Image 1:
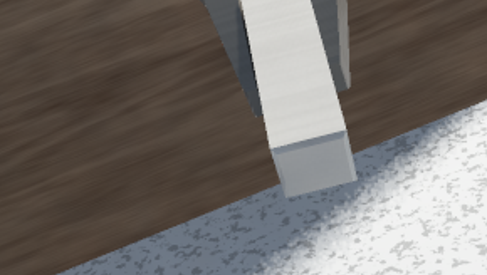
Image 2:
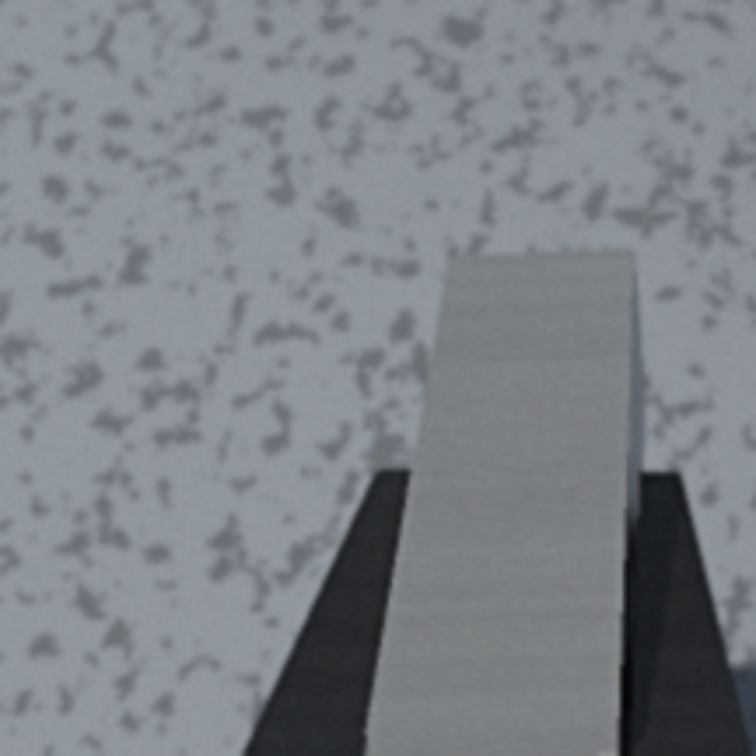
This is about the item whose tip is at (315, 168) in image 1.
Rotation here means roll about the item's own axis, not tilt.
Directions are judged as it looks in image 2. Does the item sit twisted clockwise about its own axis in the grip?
no
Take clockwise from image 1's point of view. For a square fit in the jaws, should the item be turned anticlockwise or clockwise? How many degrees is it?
4 deg anticlockwise
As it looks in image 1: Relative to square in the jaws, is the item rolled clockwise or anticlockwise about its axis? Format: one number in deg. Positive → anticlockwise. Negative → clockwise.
-4
